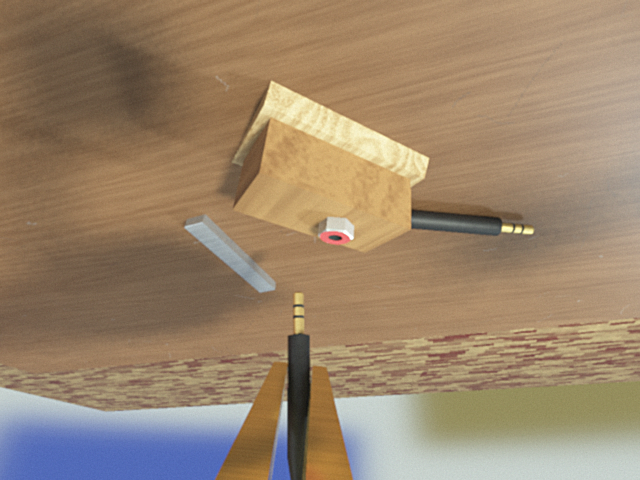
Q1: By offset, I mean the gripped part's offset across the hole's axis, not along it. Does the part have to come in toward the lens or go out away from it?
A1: in
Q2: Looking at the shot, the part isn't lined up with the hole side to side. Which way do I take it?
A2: Right
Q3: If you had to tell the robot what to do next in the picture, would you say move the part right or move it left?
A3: I'd say move it right.
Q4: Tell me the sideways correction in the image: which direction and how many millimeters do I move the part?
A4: Right, 9.6 mm
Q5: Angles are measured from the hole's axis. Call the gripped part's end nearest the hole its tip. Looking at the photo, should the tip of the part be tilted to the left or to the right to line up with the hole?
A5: To the right.
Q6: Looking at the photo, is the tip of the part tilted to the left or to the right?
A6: To the left.
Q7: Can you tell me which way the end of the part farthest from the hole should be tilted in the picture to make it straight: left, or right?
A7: Left
